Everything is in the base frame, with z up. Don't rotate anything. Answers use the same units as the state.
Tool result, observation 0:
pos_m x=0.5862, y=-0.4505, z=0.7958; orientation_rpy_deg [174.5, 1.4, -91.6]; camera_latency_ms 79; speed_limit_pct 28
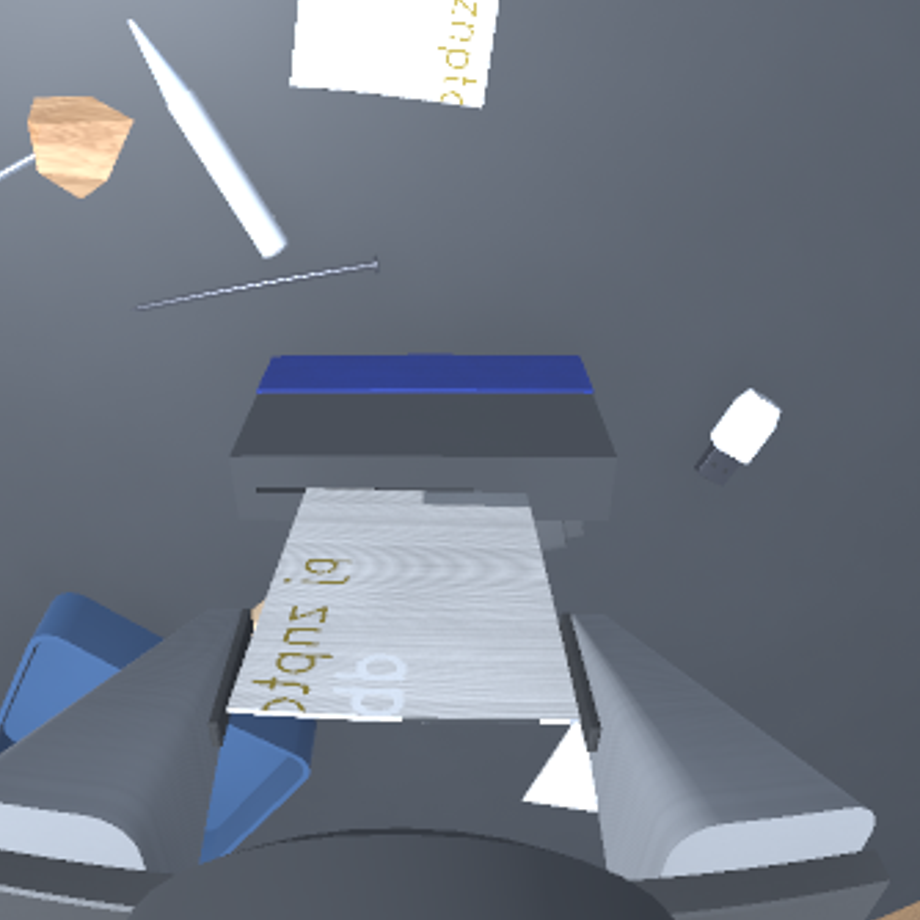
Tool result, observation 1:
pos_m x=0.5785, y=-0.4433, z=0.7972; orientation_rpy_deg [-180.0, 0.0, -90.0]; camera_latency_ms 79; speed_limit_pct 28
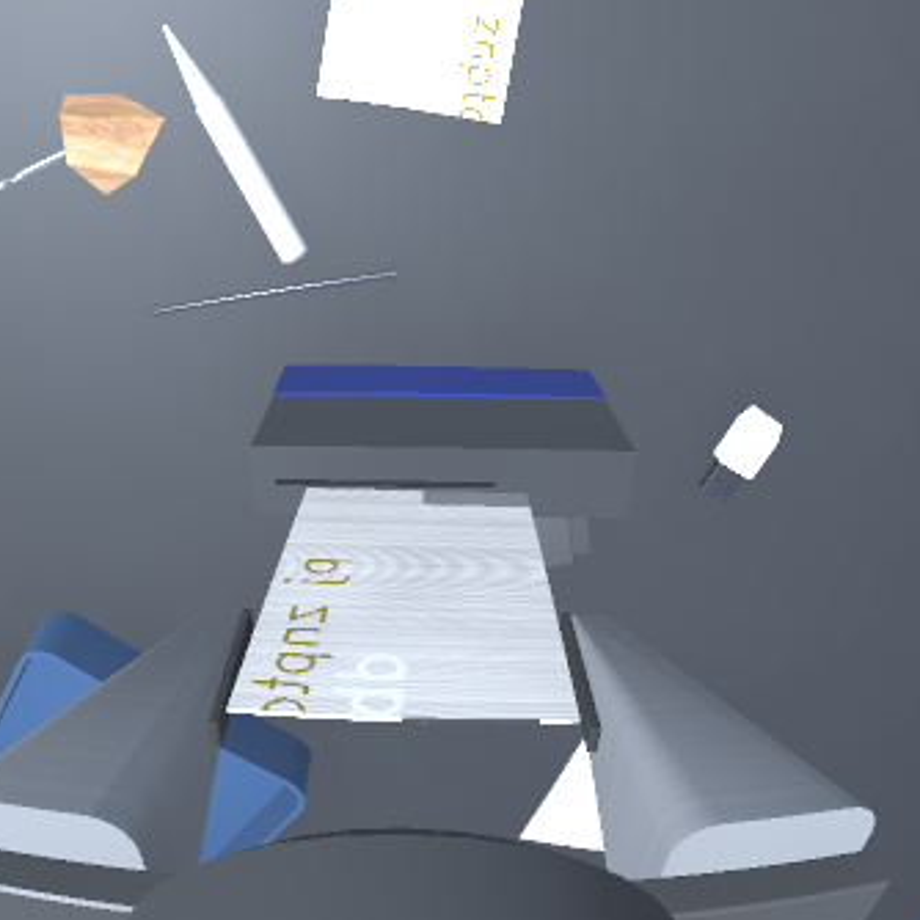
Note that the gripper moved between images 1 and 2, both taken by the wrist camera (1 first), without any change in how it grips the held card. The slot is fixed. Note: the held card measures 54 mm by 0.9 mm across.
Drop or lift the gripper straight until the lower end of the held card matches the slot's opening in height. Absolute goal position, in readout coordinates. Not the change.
x=0.5785, y=-0.4433, z=0.7944
